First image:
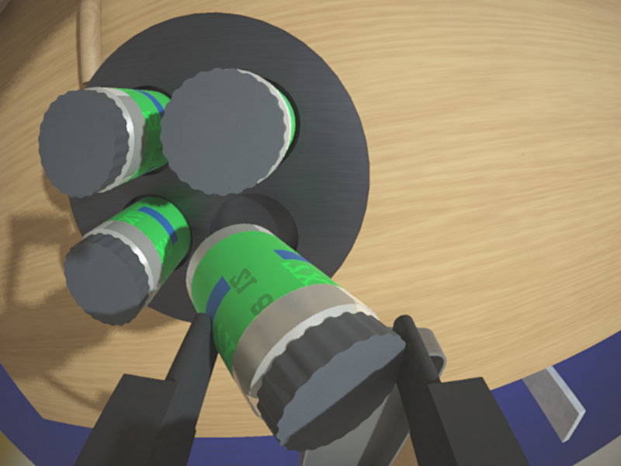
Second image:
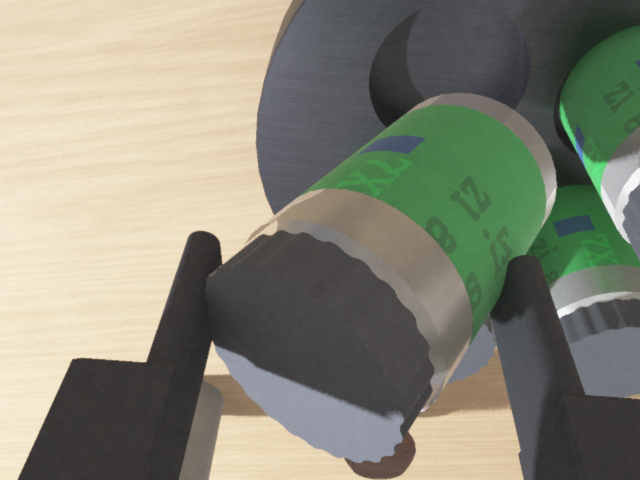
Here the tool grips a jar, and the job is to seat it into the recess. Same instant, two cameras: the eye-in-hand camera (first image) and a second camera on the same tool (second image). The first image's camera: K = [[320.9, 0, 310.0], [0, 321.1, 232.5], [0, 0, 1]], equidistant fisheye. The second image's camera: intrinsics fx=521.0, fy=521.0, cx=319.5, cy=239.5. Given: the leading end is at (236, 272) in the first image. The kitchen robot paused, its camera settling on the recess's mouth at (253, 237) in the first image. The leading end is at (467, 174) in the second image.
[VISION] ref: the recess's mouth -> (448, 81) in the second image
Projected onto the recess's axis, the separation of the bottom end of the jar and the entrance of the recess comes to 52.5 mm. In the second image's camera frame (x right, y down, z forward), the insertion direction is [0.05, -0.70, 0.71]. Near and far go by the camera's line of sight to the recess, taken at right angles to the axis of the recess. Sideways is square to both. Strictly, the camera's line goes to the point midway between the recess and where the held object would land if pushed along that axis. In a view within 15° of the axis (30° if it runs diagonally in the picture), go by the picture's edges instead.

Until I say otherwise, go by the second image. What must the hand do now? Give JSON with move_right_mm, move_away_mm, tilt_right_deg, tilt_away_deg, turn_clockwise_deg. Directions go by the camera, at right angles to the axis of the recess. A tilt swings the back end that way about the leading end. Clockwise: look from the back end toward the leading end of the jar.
{"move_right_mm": 1.2, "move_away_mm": -2.6, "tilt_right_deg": 28, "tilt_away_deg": 17, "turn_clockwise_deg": 0}
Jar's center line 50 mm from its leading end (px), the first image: (287, 332)
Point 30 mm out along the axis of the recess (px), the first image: (244, 257)
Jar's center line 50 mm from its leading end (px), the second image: (384, 266)
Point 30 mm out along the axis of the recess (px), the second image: (459, 125)
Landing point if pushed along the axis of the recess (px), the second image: (446, 88)
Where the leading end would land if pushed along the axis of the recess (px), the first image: (252, 233)
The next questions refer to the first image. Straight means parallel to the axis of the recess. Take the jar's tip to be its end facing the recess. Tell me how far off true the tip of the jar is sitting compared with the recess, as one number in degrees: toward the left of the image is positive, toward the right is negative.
30.5°
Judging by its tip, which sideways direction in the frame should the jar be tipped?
Right
